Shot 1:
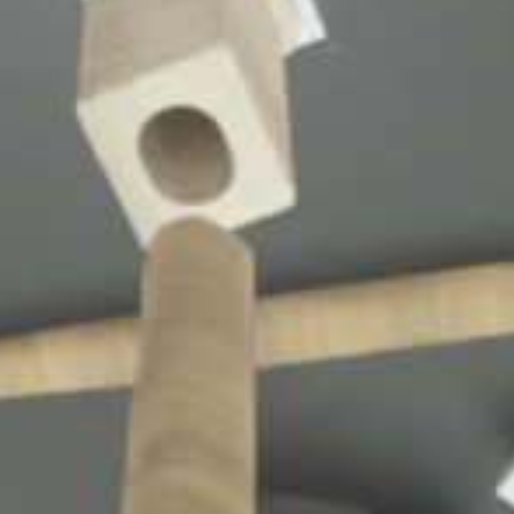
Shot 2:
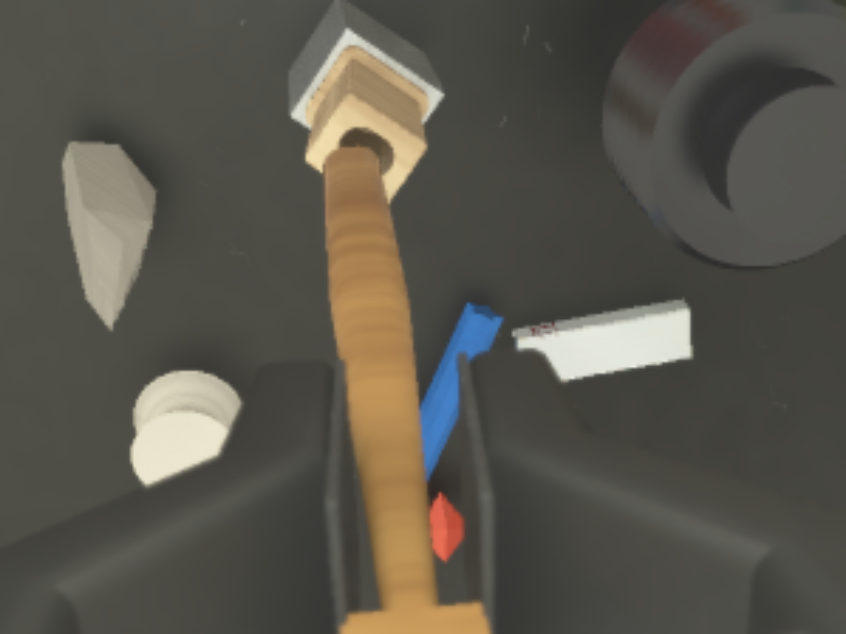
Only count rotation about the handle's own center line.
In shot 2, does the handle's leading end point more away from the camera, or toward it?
away

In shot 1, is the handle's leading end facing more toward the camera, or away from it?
away

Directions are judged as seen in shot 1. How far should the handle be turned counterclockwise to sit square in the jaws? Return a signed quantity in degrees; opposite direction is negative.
0
